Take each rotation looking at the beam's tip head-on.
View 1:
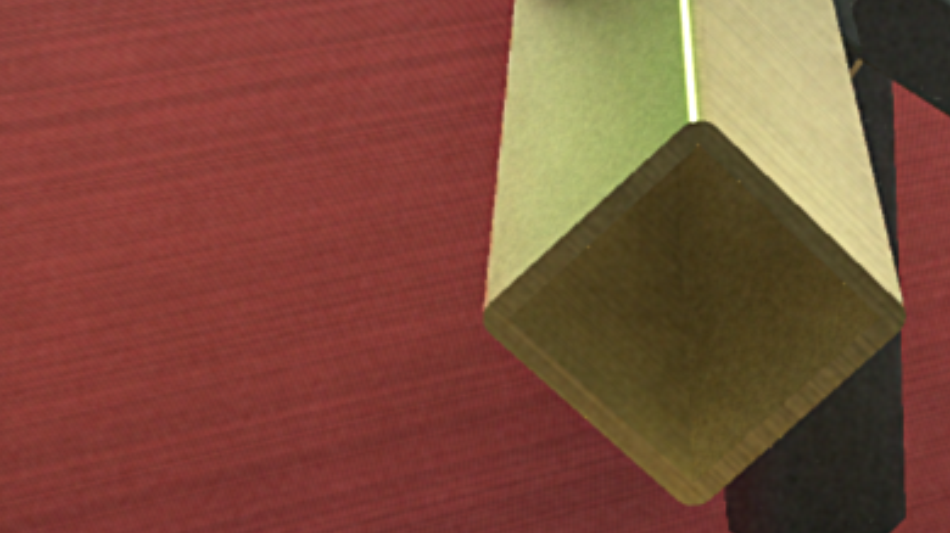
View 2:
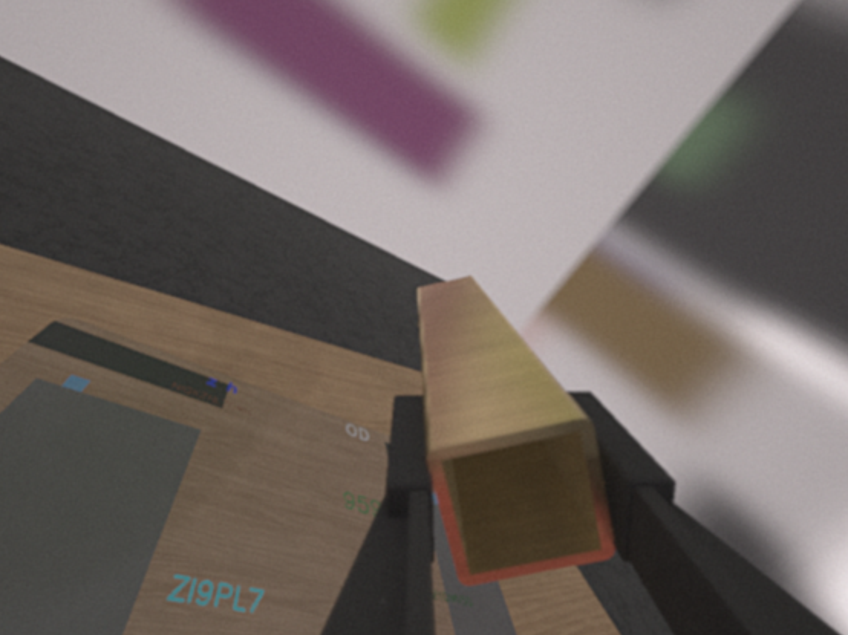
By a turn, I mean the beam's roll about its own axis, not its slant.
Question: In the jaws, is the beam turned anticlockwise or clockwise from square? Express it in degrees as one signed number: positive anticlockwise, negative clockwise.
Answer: -12
